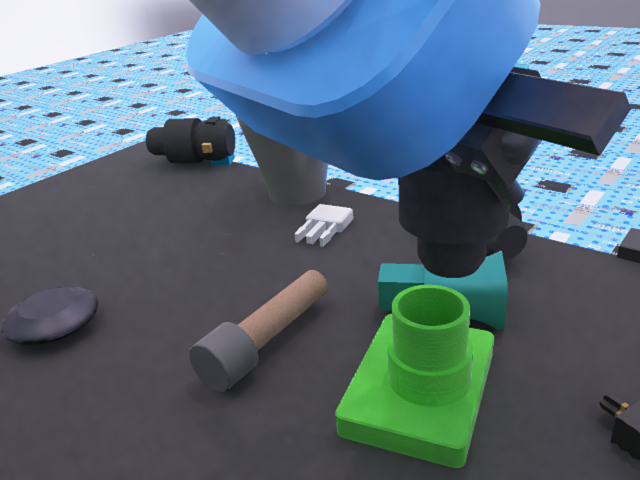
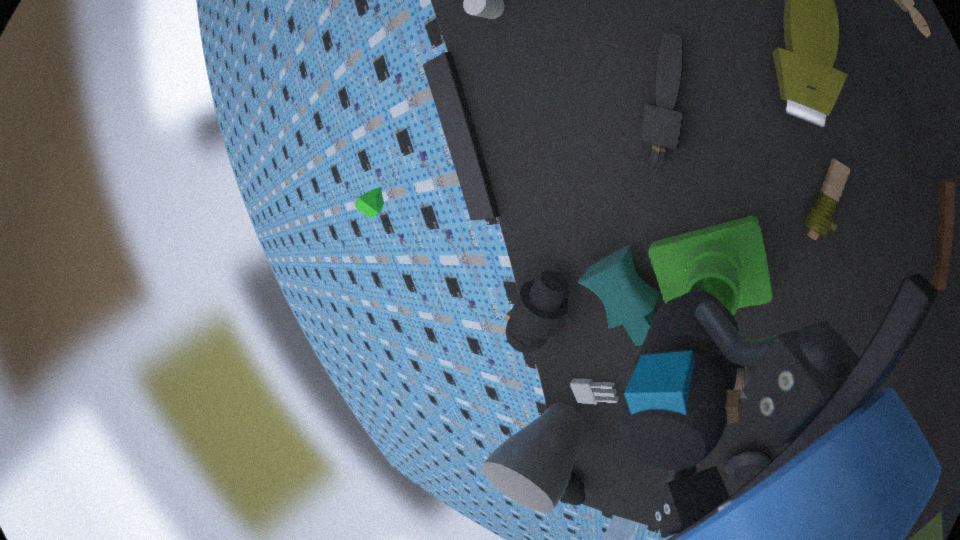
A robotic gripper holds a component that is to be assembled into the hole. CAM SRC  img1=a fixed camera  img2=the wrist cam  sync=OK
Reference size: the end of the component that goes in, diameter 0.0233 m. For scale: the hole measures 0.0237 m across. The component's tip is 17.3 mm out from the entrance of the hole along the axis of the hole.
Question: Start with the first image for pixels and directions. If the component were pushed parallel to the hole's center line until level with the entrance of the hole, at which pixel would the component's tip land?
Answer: [449, 303]
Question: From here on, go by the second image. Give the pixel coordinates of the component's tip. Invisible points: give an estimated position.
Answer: [698, 310]
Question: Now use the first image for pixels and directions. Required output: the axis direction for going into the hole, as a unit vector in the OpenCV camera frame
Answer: [0.08, 0.87, 0.48]
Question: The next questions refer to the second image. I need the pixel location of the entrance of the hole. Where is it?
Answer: [711, 300]
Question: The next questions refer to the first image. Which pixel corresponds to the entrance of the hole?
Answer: [430, 305]
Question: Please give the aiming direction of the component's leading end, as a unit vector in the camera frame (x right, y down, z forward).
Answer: [0.08, 0.87, 0.48]
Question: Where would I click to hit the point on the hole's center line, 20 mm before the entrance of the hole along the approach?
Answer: [431, 258]
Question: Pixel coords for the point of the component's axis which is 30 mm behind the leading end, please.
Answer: [453, 184]
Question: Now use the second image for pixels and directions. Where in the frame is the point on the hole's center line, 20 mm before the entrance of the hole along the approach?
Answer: [708, 325]
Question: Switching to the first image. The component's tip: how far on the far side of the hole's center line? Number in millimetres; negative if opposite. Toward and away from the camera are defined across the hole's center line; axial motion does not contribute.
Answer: +1.8
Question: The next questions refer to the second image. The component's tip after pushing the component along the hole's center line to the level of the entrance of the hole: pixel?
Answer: [702, 289]
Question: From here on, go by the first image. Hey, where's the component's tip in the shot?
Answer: [451, 263]
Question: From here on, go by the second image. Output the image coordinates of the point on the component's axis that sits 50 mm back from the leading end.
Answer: [678, 397]
